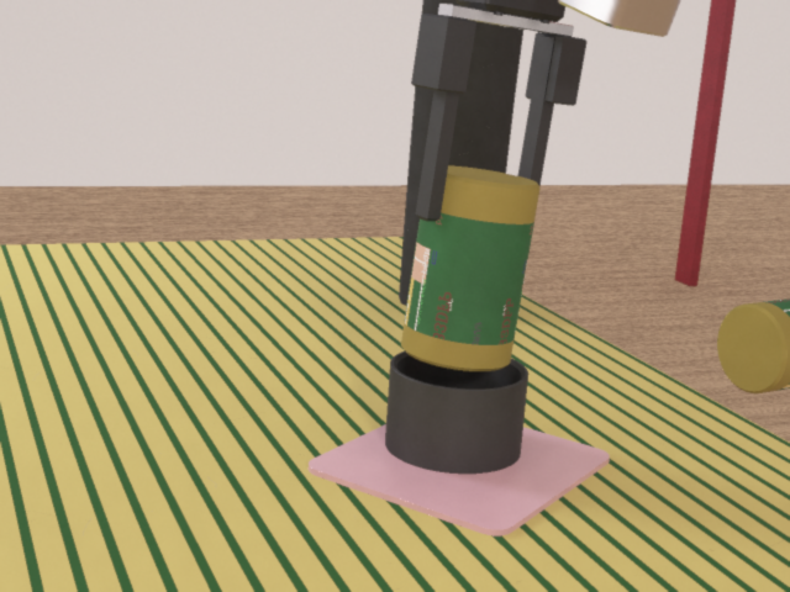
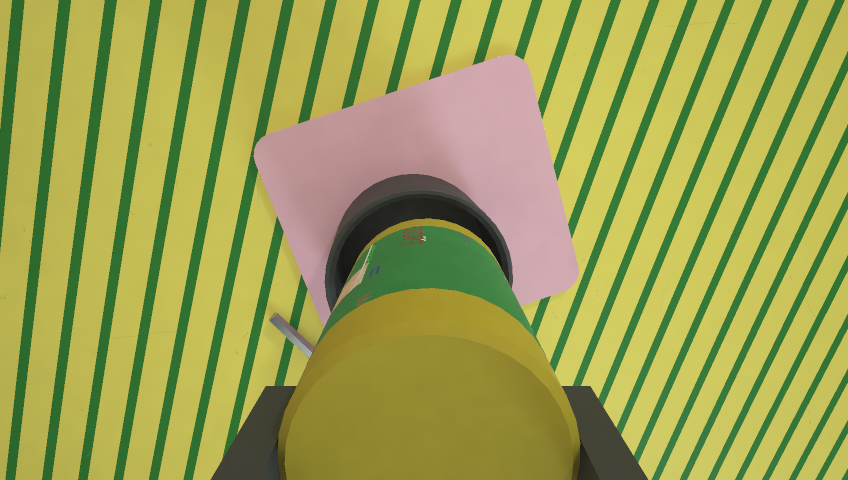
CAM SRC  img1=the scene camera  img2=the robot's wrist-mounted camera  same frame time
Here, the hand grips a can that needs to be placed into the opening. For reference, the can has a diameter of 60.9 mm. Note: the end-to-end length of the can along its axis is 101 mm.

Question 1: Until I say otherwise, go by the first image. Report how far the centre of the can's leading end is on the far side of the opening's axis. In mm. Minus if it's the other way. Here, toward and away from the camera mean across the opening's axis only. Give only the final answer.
+0.3

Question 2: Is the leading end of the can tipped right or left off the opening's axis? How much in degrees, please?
left, 4.3°

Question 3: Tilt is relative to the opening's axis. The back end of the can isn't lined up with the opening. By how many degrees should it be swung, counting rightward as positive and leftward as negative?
-4.3°

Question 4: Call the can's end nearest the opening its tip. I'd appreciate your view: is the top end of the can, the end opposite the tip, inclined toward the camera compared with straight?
No

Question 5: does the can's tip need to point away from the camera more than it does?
yes

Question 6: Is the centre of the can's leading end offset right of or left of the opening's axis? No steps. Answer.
left
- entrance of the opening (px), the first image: [459, 366]
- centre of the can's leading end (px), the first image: [455, 355]
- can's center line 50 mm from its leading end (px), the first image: [469, 267]
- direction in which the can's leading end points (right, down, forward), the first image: [-0.14, 0.97, 0.21]
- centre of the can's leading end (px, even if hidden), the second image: [426, 293]
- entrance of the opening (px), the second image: [420, 283]
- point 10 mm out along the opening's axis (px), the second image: [422, 291]
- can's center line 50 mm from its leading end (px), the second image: [427, 351]
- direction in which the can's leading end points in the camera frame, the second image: [0.00, -0.24, 0.97]
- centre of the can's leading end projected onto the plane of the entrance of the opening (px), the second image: [425, 287]
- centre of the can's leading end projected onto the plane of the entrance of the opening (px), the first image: [454, 366]

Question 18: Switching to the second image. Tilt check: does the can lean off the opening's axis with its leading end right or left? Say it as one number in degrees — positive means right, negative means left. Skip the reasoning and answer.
+4.7
